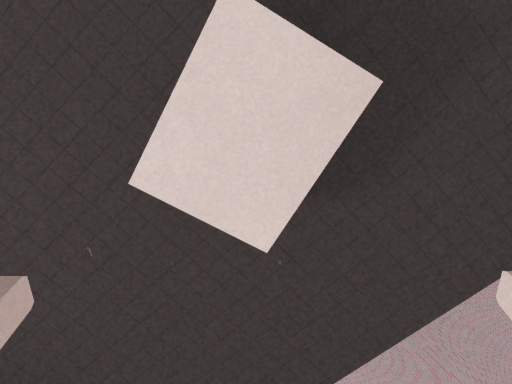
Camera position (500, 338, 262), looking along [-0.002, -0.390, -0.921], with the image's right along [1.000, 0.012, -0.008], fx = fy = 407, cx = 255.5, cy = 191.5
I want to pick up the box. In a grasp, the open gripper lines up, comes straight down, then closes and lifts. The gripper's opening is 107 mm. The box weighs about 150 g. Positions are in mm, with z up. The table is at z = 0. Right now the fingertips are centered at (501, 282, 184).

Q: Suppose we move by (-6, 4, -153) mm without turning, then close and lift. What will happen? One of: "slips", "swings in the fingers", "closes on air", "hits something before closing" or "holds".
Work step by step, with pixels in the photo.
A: Open fingertips: (157, 120) and (344, 117)
Their height above the table: 32 mm
Way in: clear.
The fingers overlap it by 33 mm from their tips.
Width at the pads: 103 mm
Once gripped, the pads press on it about 30° from head-on.
Weight: about 150 g
Center of mass: (250, 120), 1 mm horizontally from the middle of where it's gripped
The pads can hold that.
Answer: holds
